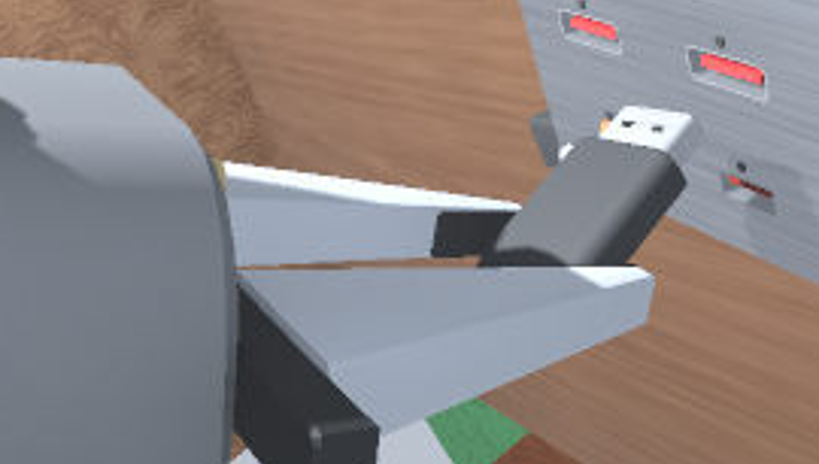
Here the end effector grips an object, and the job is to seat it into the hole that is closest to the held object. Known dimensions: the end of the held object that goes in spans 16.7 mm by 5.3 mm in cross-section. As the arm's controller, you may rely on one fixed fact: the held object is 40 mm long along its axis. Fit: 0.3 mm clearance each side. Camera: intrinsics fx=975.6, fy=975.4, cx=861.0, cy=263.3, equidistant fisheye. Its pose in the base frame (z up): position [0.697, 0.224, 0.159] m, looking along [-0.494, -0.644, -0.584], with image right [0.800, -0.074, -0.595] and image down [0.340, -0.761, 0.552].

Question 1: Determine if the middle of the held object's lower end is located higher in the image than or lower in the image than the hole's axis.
Lower

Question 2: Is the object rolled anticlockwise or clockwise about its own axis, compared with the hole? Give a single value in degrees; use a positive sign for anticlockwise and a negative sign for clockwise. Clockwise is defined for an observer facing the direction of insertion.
9

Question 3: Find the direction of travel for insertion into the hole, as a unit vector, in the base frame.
[0.00, 0.00, -1.00]

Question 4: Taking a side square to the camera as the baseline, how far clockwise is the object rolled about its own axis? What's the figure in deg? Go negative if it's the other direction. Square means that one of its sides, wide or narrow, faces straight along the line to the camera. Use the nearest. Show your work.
Across its tip, its midline runs from x=657, y=108 to x=672, y=132
Square to the camera, that would run from x=652, y=109 to x=677, y=131
So it's rolled about 35° clockwise
=> 35

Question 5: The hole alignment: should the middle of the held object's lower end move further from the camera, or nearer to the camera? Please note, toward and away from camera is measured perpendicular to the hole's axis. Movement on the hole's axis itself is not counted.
Nearer

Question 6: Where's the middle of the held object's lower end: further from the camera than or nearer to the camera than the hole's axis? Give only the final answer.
Further

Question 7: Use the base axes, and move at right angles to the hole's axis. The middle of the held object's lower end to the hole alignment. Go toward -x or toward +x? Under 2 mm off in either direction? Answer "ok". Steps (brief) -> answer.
Move toward the bottom of the picture ≈ -1.1 mm, along [0.58, -0.81, 0.00]
Move further from the camera ≈ -2.5 mm, along [-0.81, -0.58, 0.00]
x: -1.1 × 0.58 + -2.5 × -0.81 = 1.4 mm
=> ok

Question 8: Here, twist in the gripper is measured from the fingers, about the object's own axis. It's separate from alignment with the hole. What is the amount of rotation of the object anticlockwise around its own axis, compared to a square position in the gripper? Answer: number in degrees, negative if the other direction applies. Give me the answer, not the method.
8

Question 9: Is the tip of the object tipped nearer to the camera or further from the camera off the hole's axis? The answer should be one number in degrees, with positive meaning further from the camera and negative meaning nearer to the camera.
-6

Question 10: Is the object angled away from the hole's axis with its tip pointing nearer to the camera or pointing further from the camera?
Nearer

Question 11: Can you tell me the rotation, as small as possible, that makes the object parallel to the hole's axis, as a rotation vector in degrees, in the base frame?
[-15, -4, 0]

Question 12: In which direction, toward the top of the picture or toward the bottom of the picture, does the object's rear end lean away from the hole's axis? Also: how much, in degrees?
15 degrees down

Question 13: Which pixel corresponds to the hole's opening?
x=726, y=72

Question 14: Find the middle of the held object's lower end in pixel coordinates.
x=665, y=120

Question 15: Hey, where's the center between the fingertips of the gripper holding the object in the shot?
x=577, y=259

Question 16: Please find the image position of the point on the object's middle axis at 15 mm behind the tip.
x=607, y=190

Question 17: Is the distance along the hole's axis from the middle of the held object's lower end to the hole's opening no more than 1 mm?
No

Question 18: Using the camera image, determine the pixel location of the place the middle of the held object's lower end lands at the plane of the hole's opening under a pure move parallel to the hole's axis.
x=722, y=83
